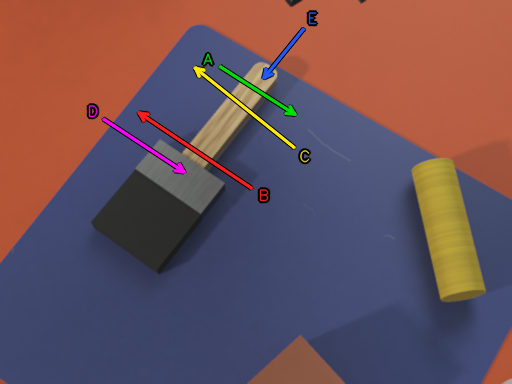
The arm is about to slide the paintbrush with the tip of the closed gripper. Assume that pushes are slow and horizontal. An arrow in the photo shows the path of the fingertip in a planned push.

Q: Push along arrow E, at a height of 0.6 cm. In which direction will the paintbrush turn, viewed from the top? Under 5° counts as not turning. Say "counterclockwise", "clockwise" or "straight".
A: straight
